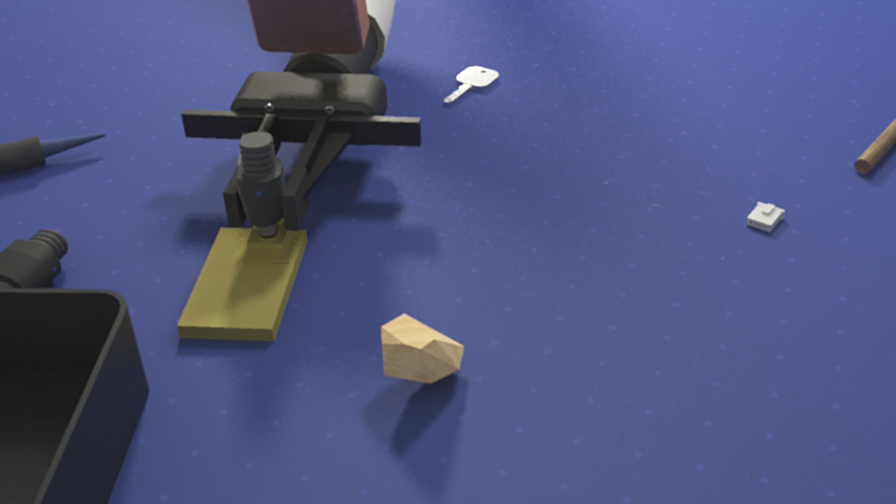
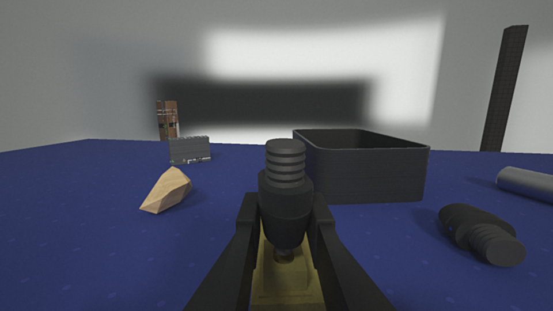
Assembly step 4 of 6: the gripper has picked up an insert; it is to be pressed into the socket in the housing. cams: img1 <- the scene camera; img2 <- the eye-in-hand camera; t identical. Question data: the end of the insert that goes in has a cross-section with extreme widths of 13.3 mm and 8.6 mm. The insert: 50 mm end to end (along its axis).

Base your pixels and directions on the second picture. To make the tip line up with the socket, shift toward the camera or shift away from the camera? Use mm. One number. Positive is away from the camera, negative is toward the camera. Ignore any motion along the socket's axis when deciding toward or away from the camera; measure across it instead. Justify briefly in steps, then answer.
The second picture: tip at [282, 246], socket at [283, 253]
The first picture: tip at [267, 229], socket at [269, 230]
Let g be the gap along the axis, d the offset away from the second picture's camera, and s the offset to the right in the second picture
s ≈ -0.3 mm
In the second picture it looks 3.2 mm out along the axis: 0.81 g + 0.59 d = 3.2
In the first picture it looks 0.4 mm out along the axis: 0.83 g - 0.52 d + 0.21 s = 0.4
Solving: g = 2.1 mm, d = 2.5 mm
Answer: -2.5

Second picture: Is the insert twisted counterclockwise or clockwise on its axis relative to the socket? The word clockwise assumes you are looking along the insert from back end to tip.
Counterclockwise

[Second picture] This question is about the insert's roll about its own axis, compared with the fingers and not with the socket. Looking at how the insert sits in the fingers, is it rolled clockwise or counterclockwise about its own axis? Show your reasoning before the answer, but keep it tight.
Across its tip, its midline runs from [274, 247] to [291, 244]
Square in the fingers, that would run from [274, 246] to [291, 246]
So it's rolled about 12° counterclockwise
Answer: Counterclockwise

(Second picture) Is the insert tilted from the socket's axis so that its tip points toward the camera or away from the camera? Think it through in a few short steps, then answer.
If it were straight, the insert would be seen about 56° from end-on
It's seen about 51° from end-on
Its back end leans 56 - 51 = 5° toward the camera, so its tip points away from the camera
Answer: Away
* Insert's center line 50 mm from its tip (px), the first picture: [255, 139]
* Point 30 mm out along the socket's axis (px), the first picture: [261, 180]
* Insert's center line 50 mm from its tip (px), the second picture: [285, 143]
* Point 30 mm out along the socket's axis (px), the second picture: [283, 192]
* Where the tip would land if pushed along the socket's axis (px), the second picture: [282, 250]
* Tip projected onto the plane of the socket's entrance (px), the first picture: [268, 233]

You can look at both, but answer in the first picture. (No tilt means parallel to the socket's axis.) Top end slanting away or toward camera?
away

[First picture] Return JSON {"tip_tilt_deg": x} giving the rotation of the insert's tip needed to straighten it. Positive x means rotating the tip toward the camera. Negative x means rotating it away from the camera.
{"tip_tilt_deg": -5}
